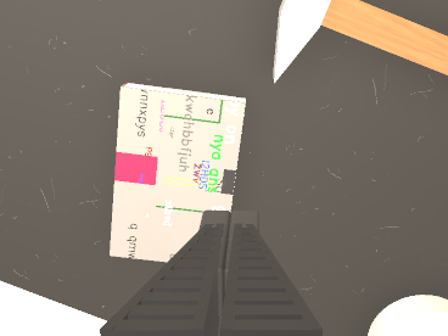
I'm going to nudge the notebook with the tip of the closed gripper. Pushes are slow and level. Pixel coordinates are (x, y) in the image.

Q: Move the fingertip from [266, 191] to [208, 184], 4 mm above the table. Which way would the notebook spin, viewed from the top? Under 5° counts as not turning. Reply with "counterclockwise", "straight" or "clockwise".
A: straight
